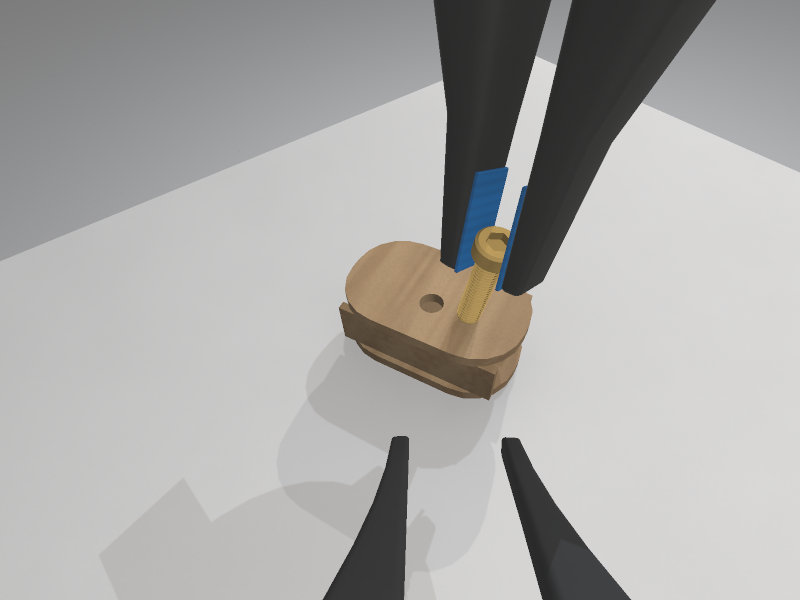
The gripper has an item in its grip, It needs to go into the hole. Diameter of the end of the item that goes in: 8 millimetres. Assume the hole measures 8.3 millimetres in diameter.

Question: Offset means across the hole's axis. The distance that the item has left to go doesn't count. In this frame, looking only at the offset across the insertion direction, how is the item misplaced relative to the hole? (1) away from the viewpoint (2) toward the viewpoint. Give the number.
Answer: 2
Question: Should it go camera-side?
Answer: No.
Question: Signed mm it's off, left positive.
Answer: -12.3 mm
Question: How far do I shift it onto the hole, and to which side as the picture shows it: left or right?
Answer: 12.3 mm to the left
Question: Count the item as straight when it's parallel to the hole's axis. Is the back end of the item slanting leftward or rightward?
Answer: It slants rightward.
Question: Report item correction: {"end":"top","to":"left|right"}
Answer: {"end":"top","to":"left"}
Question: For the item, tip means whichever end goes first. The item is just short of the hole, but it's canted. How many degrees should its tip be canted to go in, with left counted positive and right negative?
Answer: -9°
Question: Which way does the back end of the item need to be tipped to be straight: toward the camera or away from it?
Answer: The back end needs to be tipped away from the camera.
